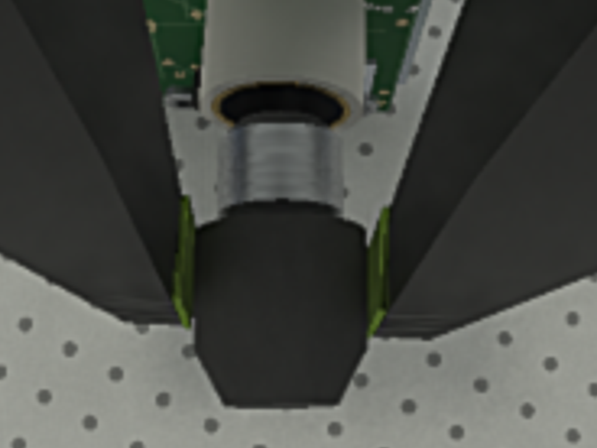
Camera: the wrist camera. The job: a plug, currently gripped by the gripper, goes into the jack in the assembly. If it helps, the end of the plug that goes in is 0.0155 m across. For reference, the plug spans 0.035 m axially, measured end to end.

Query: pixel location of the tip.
[280, 126]
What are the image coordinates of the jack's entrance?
[281, 109]
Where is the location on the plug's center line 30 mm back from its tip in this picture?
[280, 363]
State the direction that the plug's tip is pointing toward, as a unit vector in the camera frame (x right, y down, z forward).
[-0.01, -1.00, 0.01]
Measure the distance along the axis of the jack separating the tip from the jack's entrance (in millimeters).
1.9 mm
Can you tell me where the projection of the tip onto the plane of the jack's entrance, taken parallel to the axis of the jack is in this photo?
[281, 112]
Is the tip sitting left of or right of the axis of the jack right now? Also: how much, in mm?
0.0 mm
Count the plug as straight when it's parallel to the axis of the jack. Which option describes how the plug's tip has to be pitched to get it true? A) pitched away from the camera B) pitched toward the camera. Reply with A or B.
A
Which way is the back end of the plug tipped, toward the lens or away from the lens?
Away from the lens
